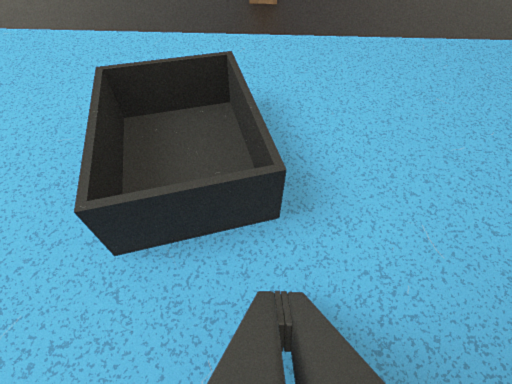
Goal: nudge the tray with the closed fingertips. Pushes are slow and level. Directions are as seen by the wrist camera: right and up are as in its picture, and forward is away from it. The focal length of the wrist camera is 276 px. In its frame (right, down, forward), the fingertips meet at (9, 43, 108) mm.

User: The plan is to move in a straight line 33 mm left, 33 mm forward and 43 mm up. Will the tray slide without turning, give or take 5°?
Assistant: Yes.

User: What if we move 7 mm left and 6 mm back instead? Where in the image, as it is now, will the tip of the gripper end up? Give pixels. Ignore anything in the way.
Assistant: (261, 309)

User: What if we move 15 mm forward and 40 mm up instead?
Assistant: (277, 199)

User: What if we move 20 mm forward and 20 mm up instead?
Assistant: (276, 241)
